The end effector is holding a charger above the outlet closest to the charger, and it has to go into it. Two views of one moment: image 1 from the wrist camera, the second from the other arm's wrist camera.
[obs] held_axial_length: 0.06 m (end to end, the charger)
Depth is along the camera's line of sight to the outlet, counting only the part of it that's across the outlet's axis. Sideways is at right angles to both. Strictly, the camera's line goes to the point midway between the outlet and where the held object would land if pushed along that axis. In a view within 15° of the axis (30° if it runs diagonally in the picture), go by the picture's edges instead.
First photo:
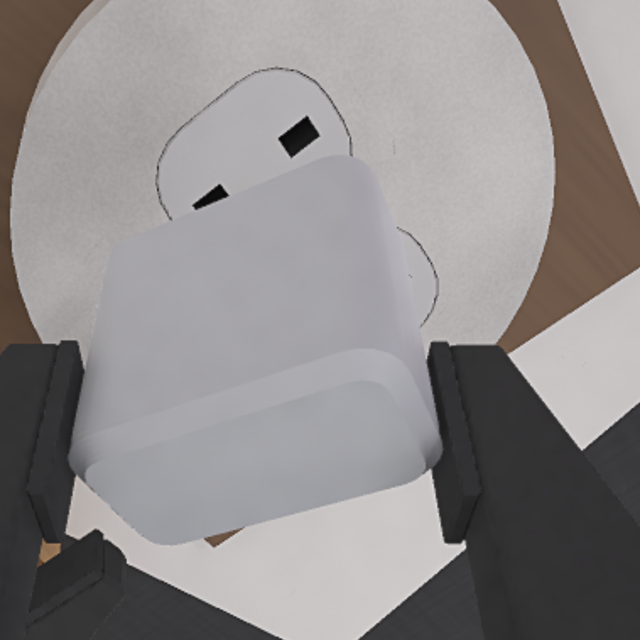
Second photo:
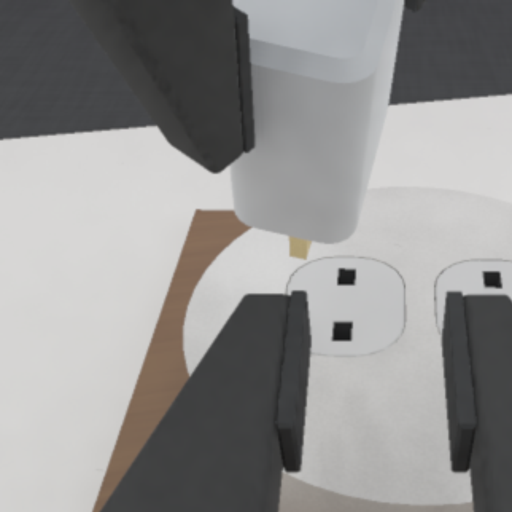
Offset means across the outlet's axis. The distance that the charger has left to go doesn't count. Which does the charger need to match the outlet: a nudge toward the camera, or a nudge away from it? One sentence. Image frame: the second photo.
It needs a nudge away from the camera.
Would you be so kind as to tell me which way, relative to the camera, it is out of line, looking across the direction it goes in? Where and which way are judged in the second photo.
Toward the camera
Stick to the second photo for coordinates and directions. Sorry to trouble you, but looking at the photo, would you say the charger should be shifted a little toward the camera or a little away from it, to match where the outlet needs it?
away
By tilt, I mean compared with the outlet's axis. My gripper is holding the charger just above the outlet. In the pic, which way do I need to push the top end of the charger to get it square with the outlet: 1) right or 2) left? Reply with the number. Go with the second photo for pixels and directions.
2
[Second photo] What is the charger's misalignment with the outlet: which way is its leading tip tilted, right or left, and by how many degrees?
Left, 4.5 degrees
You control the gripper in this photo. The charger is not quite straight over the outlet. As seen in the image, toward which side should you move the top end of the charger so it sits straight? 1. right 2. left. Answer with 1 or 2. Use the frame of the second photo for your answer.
2
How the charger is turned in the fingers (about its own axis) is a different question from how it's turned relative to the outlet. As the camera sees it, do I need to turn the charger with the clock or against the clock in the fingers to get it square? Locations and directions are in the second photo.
with
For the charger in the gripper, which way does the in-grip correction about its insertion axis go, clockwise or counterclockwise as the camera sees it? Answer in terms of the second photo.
clockwise
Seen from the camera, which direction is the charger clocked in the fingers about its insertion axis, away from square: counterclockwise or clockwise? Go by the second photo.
counterclockwise
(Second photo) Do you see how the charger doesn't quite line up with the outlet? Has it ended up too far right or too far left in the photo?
It's ended up too far left.
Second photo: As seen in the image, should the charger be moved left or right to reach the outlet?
Right
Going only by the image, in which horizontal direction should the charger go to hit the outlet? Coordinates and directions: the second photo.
Rightward
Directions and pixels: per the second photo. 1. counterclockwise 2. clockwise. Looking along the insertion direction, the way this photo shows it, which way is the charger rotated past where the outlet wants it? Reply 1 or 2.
2
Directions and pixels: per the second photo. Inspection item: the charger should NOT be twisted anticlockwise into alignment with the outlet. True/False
False
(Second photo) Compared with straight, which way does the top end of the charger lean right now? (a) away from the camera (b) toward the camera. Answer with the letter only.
b
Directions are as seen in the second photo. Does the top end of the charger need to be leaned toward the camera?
No
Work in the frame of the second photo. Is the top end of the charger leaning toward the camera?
Yes
